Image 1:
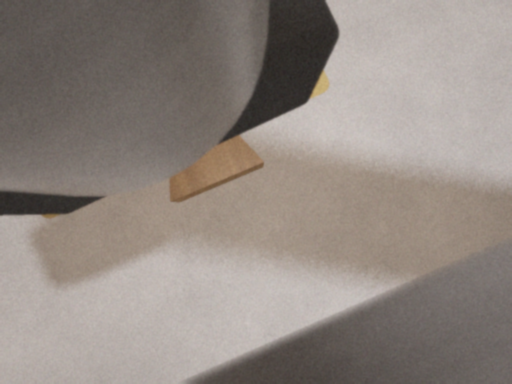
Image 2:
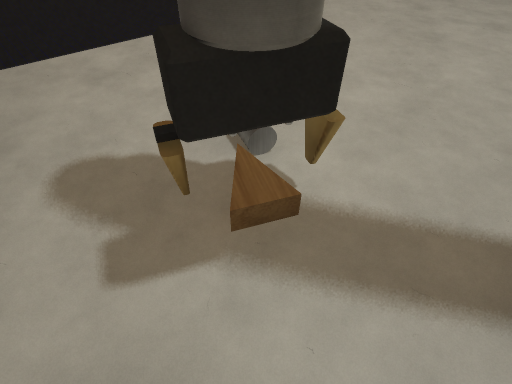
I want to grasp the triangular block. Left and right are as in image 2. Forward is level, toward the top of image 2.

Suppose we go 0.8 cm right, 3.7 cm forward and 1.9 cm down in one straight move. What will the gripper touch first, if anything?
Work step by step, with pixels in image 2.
Path of the gripper's tip: (251, 174) to (261, 162)
Height above the table: 2.6 cm to 0.6 cm
Nothing is in the way.
Answer: Nothing
